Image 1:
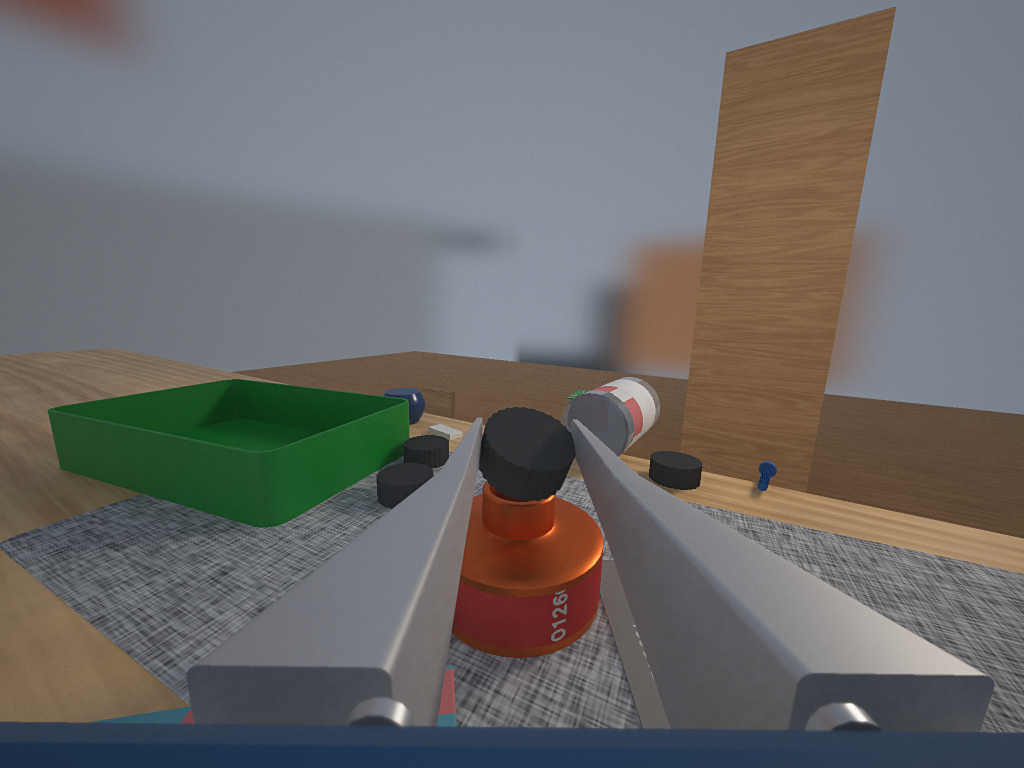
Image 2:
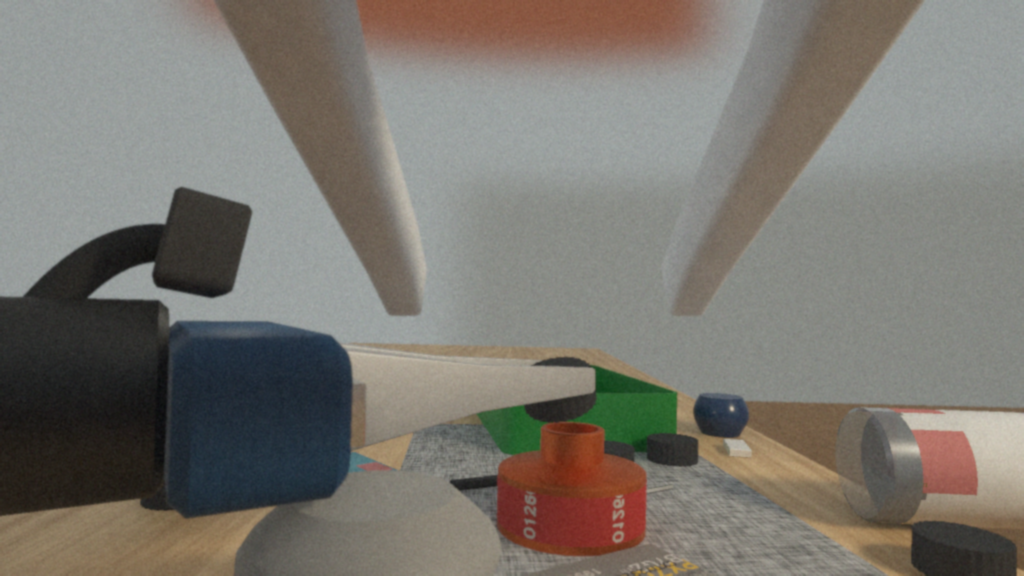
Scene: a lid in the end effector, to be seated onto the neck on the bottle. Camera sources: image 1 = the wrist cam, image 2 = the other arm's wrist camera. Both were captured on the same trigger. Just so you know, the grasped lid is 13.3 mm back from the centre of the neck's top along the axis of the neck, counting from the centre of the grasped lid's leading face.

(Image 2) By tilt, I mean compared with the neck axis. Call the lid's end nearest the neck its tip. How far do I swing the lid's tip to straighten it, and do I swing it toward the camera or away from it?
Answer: 23°, toward the camera
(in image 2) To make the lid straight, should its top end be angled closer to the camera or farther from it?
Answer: It should be angled farther from the camera.
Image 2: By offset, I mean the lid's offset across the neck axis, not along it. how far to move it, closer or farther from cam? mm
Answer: farther, 5 mm
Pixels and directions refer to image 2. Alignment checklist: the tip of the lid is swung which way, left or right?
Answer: right
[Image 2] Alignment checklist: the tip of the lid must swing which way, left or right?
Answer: left
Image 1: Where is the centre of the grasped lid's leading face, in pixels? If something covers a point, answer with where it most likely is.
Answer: [521, 465]
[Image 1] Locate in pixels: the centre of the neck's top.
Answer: [519, 487]
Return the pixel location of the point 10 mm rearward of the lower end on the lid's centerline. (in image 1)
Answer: [527, 446]
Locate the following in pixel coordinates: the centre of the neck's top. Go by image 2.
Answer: [572, 428]
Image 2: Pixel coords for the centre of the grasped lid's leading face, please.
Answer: [560, 402]
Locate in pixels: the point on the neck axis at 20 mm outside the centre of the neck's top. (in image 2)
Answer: [573, 387]
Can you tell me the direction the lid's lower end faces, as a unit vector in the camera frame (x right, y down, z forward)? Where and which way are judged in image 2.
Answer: [0.19, 0.92, 0.34]
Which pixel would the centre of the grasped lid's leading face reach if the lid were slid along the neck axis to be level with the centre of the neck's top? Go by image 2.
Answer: [559, 429]
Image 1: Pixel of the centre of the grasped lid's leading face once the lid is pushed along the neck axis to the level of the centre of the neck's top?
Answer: [520, 496]
